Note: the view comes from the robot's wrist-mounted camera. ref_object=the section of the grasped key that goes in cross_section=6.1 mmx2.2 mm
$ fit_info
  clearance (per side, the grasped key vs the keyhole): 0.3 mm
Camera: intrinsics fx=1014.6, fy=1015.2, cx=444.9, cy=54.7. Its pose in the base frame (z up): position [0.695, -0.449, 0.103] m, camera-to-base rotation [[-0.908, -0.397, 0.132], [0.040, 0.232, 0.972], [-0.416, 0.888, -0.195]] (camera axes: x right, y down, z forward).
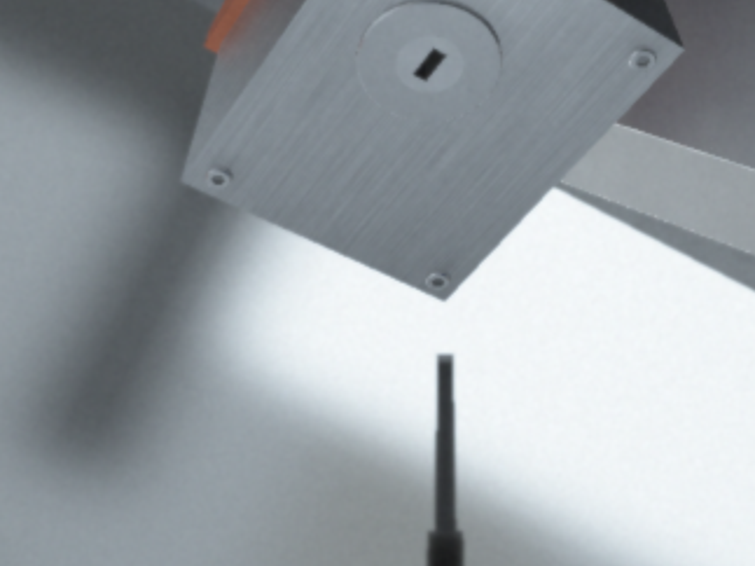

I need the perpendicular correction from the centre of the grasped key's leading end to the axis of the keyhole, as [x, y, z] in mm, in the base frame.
[0.5, 1.0, 1.4]

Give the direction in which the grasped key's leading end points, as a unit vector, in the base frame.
[0.32, 0.70, -0.64]

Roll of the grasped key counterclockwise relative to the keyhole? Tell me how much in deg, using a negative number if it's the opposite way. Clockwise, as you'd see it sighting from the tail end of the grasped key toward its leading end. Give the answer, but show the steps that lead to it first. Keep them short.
Across its leading end, its midline runs from [436, 358] to [454, 358]
Matched to the keyhole, that would run from [437, 355] to [452, 362]
So it's rolled about 34° counterclockwise
Answer: 34
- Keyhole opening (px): [429, 64]
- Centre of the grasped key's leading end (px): [445, 358]
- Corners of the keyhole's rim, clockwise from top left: [433, 47], [447, 55], [425, 81], [412, 74]
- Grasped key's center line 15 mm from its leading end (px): [445, 466]
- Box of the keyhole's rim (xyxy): [412, 47, 447, 81]
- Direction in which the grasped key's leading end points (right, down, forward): [0.00, -0.53, 0.85]

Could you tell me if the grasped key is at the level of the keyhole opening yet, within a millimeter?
No
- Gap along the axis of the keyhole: 66.8 mm
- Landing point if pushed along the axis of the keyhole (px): [434, 57]
